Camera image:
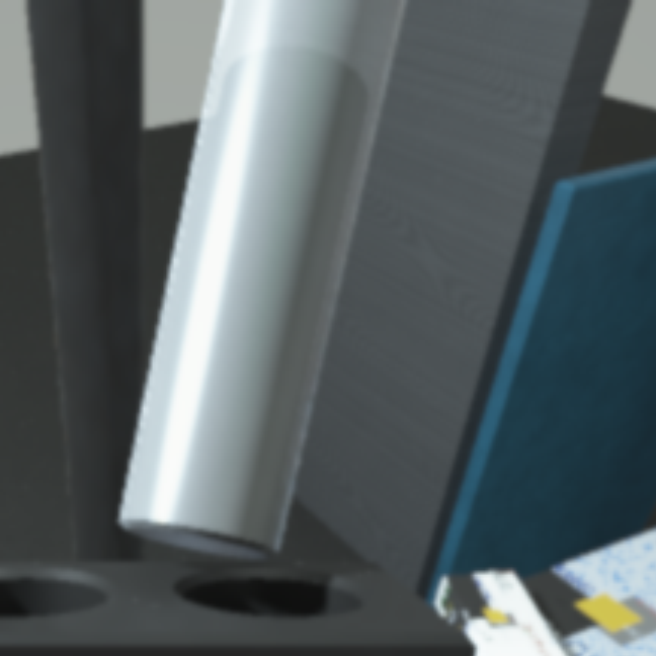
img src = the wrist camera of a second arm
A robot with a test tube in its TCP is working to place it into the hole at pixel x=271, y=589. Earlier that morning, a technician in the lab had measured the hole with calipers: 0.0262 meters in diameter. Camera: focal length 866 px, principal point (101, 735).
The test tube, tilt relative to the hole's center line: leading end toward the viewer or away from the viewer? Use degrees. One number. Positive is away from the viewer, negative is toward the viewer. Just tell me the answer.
-17
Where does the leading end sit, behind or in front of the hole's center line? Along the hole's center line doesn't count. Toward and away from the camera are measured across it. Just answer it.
Behind
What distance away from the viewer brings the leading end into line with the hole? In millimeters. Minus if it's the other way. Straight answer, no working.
-12.3
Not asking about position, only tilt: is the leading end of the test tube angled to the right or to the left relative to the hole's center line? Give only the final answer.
Left
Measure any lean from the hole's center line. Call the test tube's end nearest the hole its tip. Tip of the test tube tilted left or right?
Left
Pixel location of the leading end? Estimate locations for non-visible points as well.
(197, 543)
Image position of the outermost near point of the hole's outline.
(274, 614)
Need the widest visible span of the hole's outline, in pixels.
181 px
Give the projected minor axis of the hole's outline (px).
45 px
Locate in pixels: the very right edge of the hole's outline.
(363, 593)
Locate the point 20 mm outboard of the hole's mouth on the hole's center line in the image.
(283, 447)
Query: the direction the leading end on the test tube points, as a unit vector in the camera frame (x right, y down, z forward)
[-0.20, 0.97, 0.14]
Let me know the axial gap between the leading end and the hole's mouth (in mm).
4.0 mm
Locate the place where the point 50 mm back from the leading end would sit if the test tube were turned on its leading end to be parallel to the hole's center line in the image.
(213, 175)
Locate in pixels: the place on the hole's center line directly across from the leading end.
(273, 563)
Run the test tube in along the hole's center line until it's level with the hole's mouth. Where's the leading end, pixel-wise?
(196, 568)
